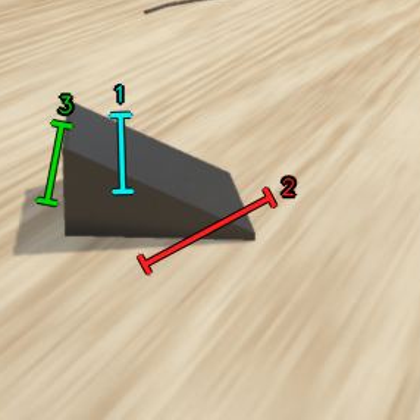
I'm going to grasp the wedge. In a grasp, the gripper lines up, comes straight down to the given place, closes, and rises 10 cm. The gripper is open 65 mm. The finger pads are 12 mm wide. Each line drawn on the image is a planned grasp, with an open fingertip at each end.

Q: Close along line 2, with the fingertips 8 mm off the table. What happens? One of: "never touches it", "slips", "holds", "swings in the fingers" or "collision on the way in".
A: slips
